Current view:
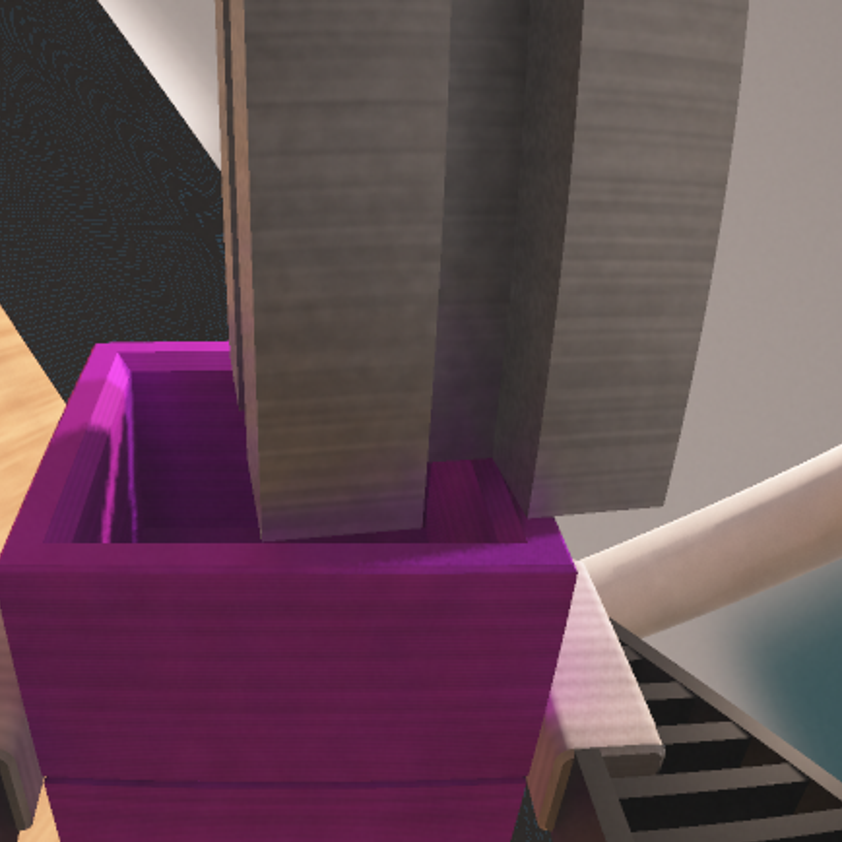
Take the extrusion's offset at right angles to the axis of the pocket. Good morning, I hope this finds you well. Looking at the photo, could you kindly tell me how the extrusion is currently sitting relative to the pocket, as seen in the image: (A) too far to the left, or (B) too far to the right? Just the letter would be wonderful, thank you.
B

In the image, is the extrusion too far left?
No

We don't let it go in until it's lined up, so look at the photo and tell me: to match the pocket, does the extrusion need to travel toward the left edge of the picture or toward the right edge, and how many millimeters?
Toward the left edge, 11.5 mm

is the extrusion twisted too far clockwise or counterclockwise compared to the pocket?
counterclockwise

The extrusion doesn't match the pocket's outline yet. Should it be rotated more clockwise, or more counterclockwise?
It should be rotated more clockwise.

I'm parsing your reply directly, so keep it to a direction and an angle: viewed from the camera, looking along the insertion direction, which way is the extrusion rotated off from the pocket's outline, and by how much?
counterclockwise 7°

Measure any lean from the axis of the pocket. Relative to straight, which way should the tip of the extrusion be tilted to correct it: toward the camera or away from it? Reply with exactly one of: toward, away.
toward

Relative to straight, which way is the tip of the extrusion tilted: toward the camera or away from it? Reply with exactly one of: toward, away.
away
